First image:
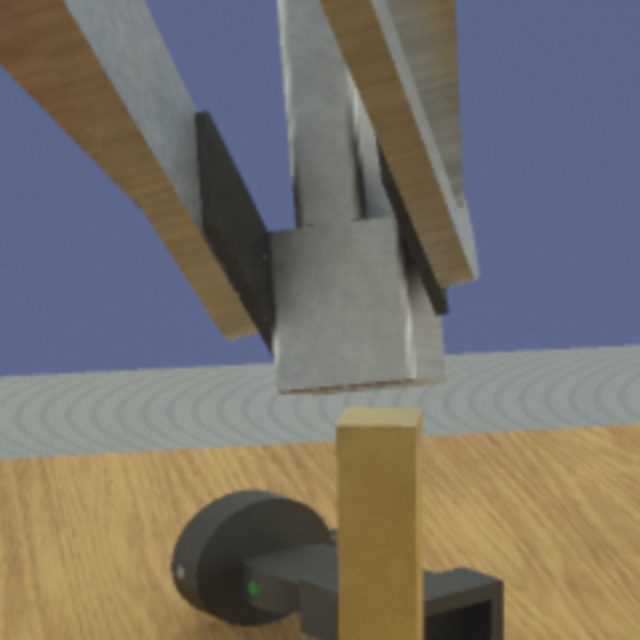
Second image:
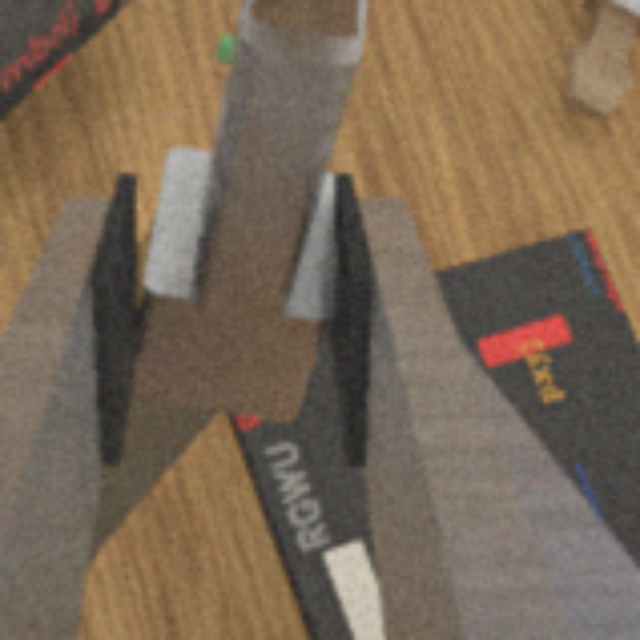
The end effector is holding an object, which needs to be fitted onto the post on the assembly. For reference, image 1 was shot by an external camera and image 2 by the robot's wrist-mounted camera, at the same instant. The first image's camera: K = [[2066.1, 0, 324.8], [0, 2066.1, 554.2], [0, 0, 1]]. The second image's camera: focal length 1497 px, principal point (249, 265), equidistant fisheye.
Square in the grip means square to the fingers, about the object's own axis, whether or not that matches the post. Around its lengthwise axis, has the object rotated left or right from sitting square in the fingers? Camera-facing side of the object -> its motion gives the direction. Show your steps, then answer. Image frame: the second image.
Across its bottom, its midline runs from (139, 327) to (302, 354)
Square in the fingers, that would run from (138, 334) to (303, 347)
So it's rolled about 6° left
Answer: Left
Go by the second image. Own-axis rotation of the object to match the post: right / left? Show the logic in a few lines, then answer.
Across its bottom, its midline runs from (139, 327) to (302, 354)
Matched to the post, that would run from (138, 338) to (302, 343)
So it's rolled about 9° left
Answer: Right
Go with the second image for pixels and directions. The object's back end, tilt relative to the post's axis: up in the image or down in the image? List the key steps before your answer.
Bottom at (221, 341)
30 mm back along its center line: (282, 85)
If it were straight, that would be at (334, 187)
The difference has a component of 103.9 px up in the image
At about 14.56 px/mm, that's 103.9 / 14.56 = 7.1 mm
Its back end leans asin(7.1 / 30) = 14° that way, so its bottom points down in the image
Answer: Up
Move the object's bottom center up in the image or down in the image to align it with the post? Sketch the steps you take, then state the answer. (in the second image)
Bottom at (221, 341), post at (212, 235)
Gap along the axis ≈ 5.2 mm
Pushed straight on, it lands at (206, 360)
Its miss has a component of 125.9 px down in the image
Scale that way ≈ 11.31 px/mm
Offset = 125.9 / 11.31 = 11.1 mm
Answer: Up
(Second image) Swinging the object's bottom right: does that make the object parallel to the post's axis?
No
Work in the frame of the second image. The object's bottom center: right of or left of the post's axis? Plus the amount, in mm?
0.4 mm left
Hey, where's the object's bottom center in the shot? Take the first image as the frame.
(363, 389)
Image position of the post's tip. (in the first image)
(380, 416)
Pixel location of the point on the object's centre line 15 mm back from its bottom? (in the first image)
(350, 226)
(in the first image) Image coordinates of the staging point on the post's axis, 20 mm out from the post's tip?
(378, 211)
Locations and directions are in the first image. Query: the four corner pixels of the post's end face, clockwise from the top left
(345, 407), (422, 408), (416, 426), (336, 425)
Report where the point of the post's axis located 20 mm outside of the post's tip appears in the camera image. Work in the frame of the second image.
(273, 132)
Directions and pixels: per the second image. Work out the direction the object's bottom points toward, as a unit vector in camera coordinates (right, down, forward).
[-0.14, 0.57, 0.81]
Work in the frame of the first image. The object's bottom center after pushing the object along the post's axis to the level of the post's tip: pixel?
(364, 443)
